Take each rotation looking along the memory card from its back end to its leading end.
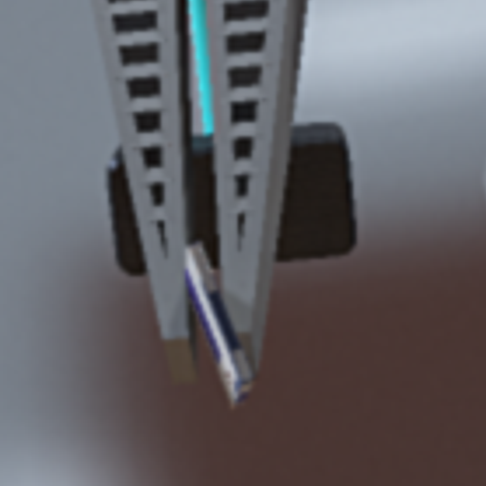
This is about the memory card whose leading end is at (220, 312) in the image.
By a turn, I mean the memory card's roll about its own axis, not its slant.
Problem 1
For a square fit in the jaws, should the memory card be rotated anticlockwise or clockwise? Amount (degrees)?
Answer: Anticlockwise, 17°
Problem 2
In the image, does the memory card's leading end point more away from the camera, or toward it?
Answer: Toward
